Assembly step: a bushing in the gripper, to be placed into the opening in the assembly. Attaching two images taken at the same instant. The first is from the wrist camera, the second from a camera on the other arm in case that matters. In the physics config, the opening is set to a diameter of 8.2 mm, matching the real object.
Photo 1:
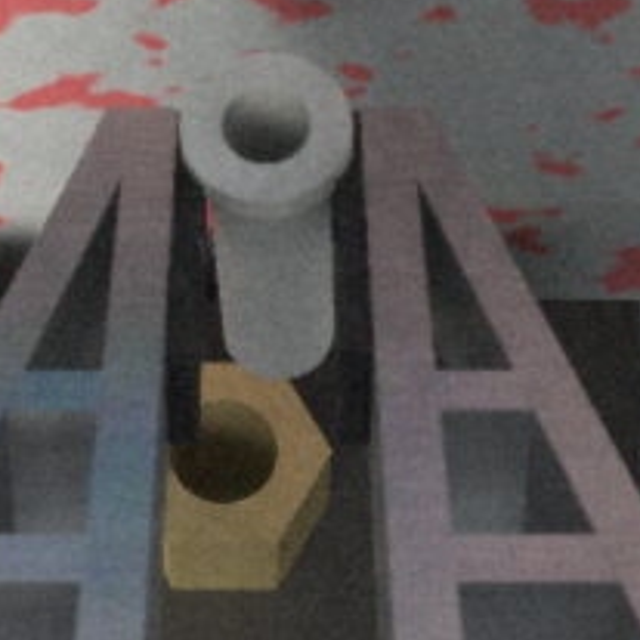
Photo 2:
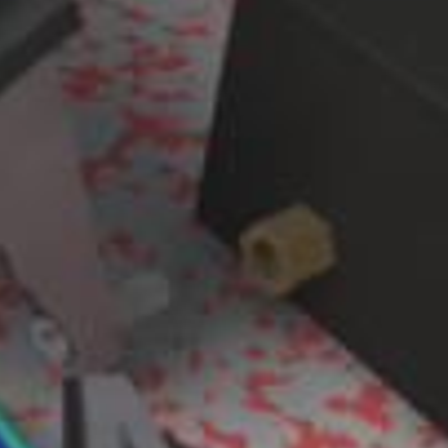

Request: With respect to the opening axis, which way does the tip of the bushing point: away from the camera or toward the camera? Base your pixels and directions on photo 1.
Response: toward
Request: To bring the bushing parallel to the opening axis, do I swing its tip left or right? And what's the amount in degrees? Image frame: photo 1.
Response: left, 1.7 degrees
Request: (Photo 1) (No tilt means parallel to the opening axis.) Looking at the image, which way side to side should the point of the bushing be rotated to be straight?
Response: Left
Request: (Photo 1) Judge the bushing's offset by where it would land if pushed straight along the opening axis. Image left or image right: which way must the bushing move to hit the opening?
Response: Image left
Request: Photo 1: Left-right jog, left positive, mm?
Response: 4 mm
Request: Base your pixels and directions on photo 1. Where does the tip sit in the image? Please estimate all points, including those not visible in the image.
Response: (278, 329)
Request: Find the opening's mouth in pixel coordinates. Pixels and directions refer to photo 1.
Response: (223, 450)
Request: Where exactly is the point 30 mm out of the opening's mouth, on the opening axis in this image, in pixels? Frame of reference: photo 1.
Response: (215, 297)
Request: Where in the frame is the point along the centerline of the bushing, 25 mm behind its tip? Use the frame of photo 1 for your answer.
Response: (266, 143)
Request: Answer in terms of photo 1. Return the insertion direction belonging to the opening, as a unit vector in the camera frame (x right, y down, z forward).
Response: [0.00, 0.47, 0.88]
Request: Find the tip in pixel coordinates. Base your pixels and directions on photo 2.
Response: (159, 286)
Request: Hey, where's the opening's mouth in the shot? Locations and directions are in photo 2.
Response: (265, 259)
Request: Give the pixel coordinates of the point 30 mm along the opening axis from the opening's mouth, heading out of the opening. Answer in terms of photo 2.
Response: (151, 308)
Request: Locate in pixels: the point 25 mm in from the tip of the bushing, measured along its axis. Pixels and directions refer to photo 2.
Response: (58, 337)
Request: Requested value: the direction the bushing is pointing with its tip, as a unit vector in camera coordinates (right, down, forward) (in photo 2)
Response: [0.81, -0.40, 0.43]
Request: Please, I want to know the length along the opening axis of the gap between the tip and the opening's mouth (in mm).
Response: 25 mm
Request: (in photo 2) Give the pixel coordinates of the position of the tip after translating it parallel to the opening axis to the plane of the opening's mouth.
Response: (252, 248)
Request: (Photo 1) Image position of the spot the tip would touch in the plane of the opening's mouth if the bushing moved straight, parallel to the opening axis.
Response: (277, 452)
